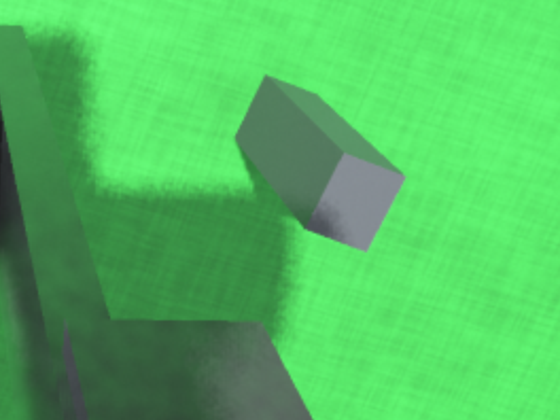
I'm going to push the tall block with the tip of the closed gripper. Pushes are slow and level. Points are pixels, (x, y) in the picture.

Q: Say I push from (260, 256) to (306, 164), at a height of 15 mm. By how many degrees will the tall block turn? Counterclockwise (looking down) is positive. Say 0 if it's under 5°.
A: 25

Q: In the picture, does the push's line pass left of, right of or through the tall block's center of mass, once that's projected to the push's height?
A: Right of it

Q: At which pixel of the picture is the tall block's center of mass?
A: (311, 155)

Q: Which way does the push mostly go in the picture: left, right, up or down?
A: up
